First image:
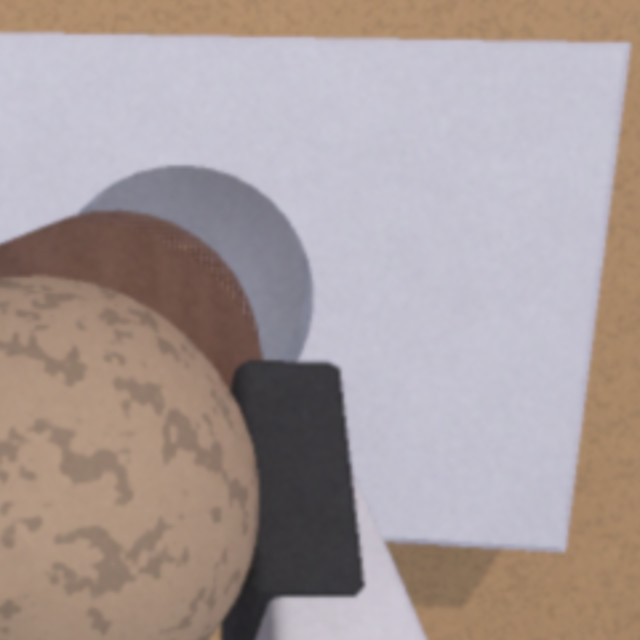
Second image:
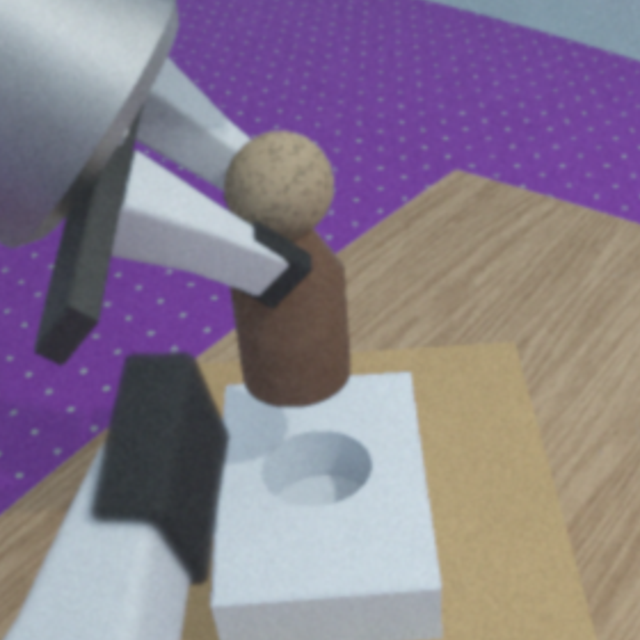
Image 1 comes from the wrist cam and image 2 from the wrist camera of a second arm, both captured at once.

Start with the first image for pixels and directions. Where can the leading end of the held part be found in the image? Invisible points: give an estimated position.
(111, 359)
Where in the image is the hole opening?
(177, 302)
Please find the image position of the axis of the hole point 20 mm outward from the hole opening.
(170, 325)
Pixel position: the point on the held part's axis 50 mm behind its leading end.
(34, 498)
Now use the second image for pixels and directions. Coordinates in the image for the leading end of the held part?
(297, 375)
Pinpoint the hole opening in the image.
(316, 467)
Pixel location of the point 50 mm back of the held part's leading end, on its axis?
(279, 188)
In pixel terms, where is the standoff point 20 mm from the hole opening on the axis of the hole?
(309, 405)
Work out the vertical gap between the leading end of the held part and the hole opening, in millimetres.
25.6 mm
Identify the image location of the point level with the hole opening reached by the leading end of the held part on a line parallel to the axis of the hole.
(306, 455)
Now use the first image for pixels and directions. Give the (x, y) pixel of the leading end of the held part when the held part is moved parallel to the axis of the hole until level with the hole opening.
(131, 324)
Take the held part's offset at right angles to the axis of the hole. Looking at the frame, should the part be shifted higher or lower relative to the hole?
Higher
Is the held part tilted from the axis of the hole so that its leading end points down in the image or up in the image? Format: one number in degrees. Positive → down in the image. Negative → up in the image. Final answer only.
0.0
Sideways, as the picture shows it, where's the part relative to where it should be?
Too far left
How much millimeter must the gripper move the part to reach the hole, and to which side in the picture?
4.9 mm to the right
